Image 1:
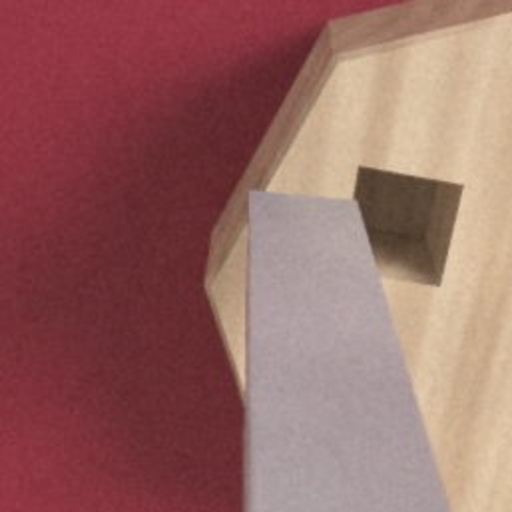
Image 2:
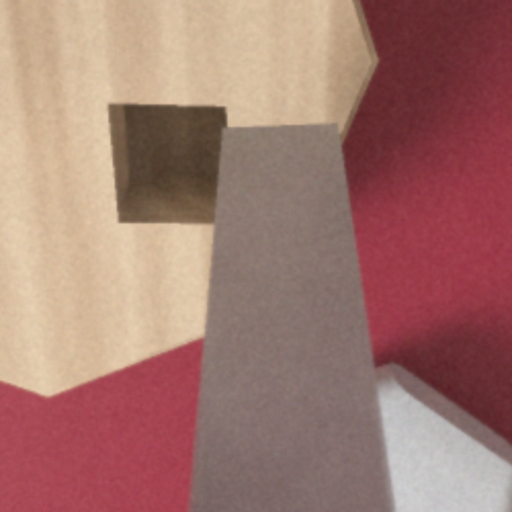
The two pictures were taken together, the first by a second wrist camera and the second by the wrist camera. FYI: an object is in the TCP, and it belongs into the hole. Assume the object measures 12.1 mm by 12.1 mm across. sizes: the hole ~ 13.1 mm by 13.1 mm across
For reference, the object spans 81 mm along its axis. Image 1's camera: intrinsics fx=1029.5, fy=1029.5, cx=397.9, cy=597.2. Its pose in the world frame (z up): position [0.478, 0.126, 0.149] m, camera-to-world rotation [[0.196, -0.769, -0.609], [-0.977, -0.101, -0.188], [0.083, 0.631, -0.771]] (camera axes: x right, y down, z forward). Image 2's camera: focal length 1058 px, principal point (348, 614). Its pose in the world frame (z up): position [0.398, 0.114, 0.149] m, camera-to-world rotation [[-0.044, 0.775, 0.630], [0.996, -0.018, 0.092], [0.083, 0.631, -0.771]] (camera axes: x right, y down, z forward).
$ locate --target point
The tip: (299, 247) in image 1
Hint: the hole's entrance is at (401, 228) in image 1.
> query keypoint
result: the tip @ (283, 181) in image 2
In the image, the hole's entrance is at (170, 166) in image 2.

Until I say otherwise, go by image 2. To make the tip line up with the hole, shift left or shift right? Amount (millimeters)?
left, 12.6 mm
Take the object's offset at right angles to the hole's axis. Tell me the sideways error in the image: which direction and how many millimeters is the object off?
Right, 12.6 mm
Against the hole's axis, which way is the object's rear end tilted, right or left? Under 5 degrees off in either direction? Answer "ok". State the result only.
ok
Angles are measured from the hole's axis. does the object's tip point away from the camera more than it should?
no
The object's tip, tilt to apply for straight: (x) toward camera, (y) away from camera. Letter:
y
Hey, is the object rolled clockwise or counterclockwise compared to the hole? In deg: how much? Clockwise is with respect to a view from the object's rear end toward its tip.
counterclockwise, 4 degrees
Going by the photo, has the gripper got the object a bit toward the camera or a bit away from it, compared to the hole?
A bit toward the camera, 1.8 mm.
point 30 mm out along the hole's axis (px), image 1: (425, 332)
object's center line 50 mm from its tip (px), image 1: (325, 448)
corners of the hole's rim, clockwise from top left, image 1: (358, 165), (464, 184), (440, 287), (340, 270)
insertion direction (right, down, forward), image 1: [-0.08, -0.63, 0.77]
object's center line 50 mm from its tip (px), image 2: (292, 433)
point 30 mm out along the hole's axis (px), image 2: (156, 264)
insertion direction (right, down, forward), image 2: [-0.08, -0.63, 0.77]
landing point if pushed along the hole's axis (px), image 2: (281, 157)
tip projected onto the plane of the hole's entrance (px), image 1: (298, 221)
